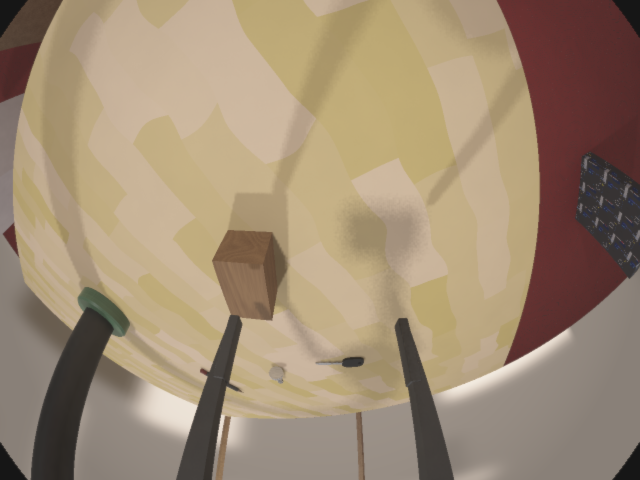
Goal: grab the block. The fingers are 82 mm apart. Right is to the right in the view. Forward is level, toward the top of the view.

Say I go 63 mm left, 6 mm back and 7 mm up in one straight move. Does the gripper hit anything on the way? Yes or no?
No
